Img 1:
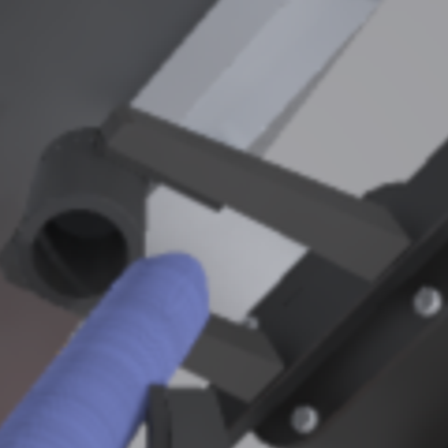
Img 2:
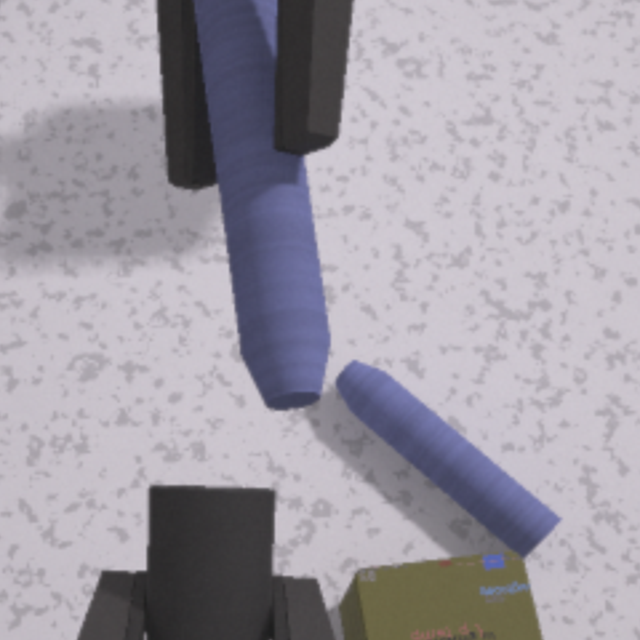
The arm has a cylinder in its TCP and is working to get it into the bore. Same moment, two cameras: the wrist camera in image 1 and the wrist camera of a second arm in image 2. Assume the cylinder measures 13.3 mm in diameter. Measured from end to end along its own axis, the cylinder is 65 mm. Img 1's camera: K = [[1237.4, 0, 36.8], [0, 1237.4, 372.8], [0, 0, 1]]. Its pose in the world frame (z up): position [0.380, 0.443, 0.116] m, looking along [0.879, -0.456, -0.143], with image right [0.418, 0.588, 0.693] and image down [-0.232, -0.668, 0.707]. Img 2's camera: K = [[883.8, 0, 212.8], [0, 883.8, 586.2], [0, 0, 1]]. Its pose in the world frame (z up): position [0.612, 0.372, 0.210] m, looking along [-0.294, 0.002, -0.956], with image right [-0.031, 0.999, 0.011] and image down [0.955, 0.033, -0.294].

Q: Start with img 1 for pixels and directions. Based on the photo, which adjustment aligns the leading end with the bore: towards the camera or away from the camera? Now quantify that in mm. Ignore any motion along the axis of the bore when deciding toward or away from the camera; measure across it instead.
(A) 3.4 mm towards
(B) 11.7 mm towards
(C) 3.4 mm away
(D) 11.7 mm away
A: C
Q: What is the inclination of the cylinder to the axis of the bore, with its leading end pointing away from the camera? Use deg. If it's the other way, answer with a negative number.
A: 0
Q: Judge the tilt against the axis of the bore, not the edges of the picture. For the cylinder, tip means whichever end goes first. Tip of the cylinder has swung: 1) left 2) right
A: 2
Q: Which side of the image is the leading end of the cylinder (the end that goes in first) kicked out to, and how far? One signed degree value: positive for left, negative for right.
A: -16°
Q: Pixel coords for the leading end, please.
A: (179, 277)
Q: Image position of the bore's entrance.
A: (80, 254)
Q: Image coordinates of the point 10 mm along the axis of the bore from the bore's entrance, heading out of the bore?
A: (75, 282)
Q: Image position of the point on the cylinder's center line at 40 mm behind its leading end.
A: (85, 411)
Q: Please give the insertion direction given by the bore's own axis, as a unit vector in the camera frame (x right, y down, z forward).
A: [0.09, -0.50, 0.86]
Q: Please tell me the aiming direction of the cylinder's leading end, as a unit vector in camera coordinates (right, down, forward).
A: [0.37, -0.46, 0.81]
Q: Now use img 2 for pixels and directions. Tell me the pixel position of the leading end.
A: (293, 401)
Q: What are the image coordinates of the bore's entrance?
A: (212, 487)
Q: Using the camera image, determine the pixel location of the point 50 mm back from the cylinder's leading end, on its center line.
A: (249, 84)
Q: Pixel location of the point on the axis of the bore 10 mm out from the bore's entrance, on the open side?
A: (214, 423)
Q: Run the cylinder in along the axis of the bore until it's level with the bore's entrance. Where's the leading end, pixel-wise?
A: (289, 490)
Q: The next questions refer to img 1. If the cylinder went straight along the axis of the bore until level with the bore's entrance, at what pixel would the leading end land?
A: (178, 240)
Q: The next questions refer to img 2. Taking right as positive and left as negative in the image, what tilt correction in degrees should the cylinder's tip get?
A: -9°
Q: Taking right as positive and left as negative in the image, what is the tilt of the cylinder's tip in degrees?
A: 9°
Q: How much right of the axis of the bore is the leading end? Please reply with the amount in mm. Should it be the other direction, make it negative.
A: +11.7
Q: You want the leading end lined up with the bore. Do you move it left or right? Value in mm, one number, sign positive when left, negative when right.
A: +11.7
